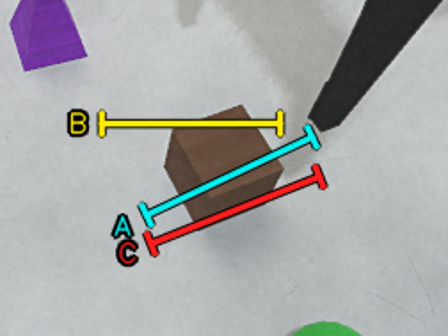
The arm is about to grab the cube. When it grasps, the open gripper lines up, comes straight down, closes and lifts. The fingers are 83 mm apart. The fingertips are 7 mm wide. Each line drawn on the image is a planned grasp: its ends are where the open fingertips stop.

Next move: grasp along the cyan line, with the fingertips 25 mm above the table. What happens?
It's held firmly, and lifts cleanly.
